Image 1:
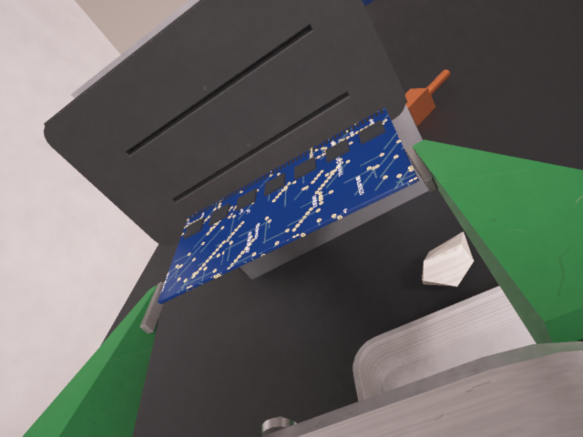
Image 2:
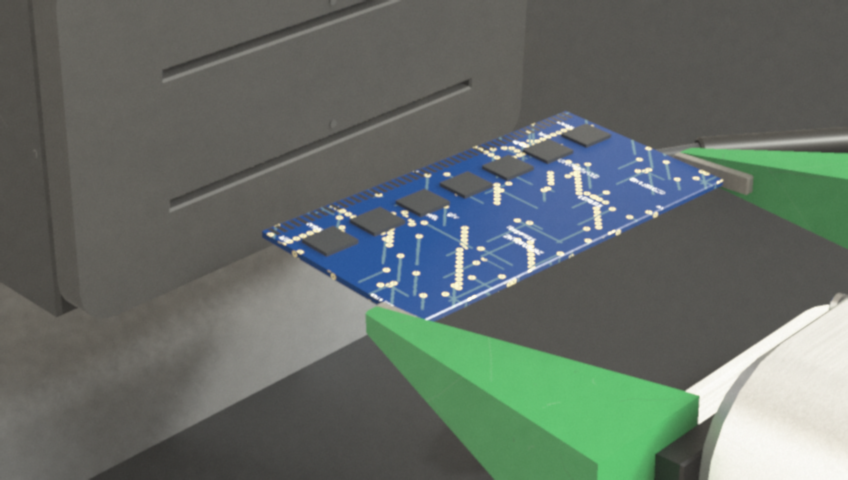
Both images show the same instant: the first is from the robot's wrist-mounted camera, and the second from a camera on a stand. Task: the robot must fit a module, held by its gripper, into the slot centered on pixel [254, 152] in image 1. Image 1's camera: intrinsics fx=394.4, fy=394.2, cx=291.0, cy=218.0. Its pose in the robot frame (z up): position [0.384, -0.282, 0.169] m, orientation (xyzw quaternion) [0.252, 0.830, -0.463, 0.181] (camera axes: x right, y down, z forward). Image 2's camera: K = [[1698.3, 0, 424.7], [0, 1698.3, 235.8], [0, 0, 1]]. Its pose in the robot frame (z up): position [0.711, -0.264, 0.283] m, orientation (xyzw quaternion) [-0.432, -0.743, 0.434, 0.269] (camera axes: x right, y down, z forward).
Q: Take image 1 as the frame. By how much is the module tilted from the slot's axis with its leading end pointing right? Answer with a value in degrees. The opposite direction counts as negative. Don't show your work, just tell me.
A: 3
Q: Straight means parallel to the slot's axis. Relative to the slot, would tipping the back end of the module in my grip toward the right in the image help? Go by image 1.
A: Yes
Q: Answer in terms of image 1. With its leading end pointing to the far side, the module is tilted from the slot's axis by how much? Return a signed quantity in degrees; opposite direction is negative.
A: -2
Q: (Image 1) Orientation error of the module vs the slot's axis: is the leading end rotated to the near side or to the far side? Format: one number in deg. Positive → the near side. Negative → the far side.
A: 2
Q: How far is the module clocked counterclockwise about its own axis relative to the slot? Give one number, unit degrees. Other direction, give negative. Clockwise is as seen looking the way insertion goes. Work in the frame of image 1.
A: 0
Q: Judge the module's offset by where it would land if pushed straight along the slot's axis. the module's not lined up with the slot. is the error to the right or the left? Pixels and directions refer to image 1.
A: to the right
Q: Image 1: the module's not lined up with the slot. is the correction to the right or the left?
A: to the left
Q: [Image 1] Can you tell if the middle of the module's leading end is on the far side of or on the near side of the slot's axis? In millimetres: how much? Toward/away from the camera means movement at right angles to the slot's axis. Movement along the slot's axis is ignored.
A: Near side, 3 mm
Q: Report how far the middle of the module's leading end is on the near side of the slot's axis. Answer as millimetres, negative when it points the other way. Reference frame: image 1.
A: 3
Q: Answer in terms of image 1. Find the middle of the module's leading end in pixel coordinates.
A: (277, 168)
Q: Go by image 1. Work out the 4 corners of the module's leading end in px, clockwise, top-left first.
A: (192, 214), (378, 110), (380, 113), (194, 216)
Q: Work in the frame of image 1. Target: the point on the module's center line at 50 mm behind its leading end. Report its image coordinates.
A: (272, 246)
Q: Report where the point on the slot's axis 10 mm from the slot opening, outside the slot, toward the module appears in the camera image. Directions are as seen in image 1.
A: (253, 161)
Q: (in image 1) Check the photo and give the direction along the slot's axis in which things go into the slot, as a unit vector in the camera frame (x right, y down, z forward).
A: [-0.04, -0.58, 0.81]
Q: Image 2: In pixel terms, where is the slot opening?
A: (332, 139)
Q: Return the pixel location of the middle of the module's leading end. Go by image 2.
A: (424, 169)
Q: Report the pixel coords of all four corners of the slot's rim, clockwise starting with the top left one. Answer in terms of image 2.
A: (178, 198), (464, 82), (464, 89), (179, 206)
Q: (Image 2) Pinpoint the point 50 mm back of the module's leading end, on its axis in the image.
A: (577, 246)
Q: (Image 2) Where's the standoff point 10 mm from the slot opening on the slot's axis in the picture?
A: (361, 152)
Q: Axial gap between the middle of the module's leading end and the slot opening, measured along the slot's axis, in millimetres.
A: 21 mm
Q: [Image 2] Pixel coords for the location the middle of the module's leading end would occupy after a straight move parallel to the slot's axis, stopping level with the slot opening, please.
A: (362, 142)
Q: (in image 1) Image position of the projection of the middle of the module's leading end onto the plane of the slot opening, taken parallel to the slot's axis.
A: (277, 147)
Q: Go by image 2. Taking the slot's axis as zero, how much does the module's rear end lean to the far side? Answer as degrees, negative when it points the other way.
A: -3
